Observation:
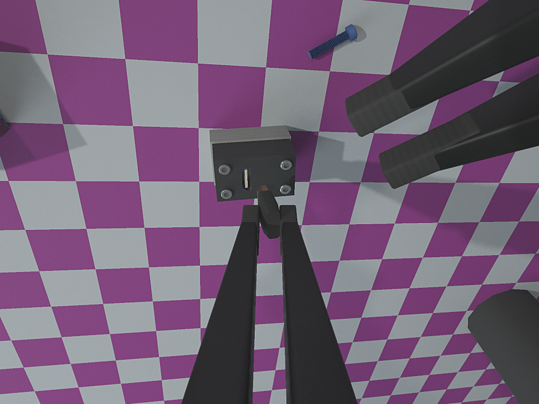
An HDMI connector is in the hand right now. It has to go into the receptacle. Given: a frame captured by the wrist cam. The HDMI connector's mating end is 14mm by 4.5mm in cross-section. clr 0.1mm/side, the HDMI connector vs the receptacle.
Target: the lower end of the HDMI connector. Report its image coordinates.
(261, 197)
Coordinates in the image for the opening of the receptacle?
(246, 179)
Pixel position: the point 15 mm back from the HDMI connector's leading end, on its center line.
(267, 211)
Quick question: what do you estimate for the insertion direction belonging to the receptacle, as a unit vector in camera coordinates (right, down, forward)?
[-0.15, -0.56, 0.81]
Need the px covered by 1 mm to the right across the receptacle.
1.8
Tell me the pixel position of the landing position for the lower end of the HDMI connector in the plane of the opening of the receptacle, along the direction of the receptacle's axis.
(257, 179)
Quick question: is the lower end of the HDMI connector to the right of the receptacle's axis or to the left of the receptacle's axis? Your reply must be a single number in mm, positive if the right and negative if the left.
6
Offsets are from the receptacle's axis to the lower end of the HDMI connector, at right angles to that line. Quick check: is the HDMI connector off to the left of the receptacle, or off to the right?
It's off to the right.
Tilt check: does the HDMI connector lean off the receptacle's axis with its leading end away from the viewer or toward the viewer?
Away
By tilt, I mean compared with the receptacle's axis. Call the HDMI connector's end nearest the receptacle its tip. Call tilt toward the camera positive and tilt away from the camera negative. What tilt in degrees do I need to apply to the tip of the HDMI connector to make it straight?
+6°
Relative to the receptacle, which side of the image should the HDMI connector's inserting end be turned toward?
Right
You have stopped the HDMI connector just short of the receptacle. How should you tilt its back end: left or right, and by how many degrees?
Left, 5°
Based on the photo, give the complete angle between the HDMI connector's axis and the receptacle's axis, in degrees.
8
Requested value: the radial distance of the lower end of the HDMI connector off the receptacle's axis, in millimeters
6
